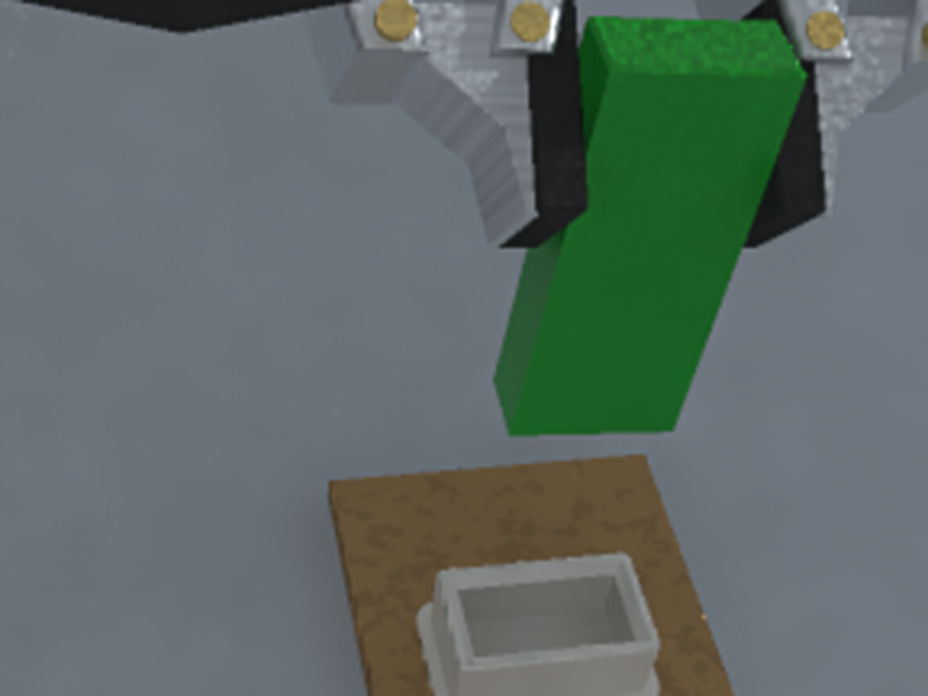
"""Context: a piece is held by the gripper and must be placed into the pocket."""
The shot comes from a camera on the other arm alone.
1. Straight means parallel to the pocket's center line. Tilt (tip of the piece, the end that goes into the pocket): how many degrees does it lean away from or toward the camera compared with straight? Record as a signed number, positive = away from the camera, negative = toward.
-2°
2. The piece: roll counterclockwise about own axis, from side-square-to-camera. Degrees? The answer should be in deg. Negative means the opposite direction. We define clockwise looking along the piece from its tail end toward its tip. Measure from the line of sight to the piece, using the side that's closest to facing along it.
26
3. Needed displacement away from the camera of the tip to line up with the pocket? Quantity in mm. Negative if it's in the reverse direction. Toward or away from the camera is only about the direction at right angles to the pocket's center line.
0
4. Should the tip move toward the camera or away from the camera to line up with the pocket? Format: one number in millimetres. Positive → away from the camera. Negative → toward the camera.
0
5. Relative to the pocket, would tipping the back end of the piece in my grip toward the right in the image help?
No
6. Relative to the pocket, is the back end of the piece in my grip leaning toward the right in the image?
Yes
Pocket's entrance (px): [547, 608]
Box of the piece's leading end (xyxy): [497, 383, 666, 436]
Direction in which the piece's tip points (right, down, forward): [-0.14, 0.70, 0.70]
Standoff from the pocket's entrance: 43 mm
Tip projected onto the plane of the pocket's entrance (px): [536, 603]
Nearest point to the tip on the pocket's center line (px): [594, 414]
